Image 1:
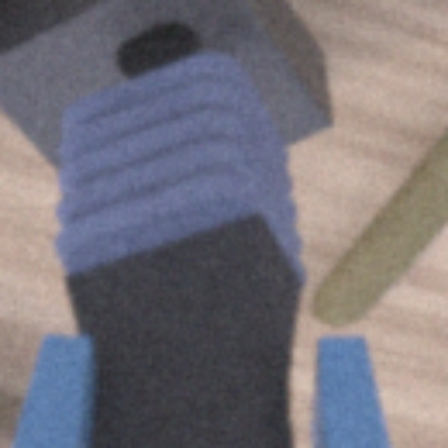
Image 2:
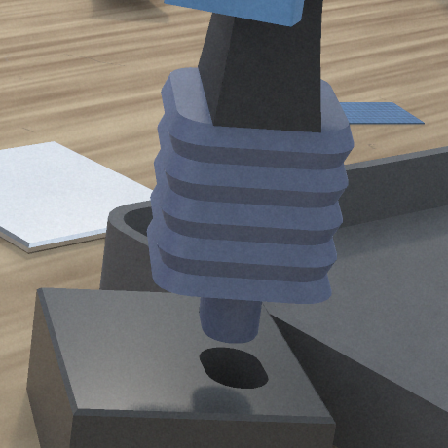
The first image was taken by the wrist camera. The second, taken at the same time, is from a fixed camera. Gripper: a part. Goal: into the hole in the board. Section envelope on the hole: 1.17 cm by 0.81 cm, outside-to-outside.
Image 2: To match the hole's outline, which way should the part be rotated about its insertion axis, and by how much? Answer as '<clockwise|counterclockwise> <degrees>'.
counterclockwise 8
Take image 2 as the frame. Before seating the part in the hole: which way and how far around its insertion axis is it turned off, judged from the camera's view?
clockwise 8°
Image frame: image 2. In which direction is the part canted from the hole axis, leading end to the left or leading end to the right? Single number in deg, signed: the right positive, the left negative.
1
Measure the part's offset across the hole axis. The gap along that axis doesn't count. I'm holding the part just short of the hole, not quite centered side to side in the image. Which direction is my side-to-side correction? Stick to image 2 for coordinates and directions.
Rightward.
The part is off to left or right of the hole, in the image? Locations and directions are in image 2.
Left
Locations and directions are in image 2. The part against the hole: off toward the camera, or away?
toward the camera
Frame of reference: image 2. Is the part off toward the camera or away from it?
toward
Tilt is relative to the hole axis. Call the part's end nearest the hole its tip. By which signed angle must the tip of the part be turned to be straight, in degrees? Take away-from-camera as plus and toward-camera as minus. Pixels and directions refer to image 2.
-3°
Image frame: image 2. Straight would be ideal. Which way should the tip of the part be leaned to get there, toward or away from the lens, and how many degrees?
Toward the lens, 3°
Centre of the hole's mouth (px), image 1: [159, 53]
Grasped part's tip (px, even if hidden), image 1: [174, 92]
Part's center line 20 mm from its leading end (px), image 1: [180, 208]
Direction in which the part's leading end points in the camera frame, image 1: [-0.07, -0.56, 0.82]
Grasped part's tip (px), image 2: [227, 324]
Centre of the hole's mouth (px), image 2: [233, 367]
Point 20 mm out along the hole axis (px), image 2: [254, 225]
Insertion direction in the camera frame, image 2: [-0.07, 0.94, 0.34]
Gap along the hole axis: 6.7 mm
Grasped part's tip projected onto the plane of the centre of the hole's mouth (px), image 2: [220, 371]
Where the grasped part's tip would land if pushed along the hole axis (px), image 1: [175, 59]
